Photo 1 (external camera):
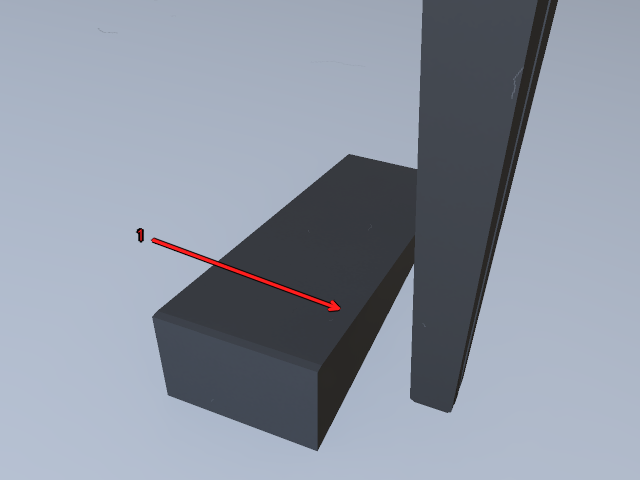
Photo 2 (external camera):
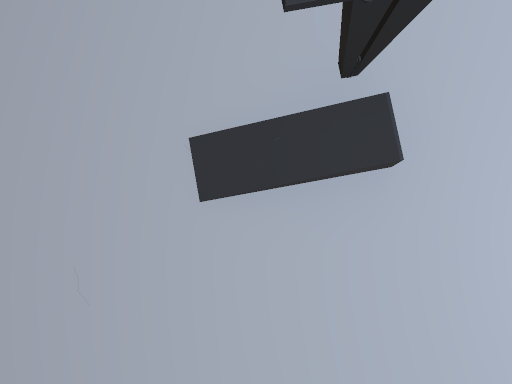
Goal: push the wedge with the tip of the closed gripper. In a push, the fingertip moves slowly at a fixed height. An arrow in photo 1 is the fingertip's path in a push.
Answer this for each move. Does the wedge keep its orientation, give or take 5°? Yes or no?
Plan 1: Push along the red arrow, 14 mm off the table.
No
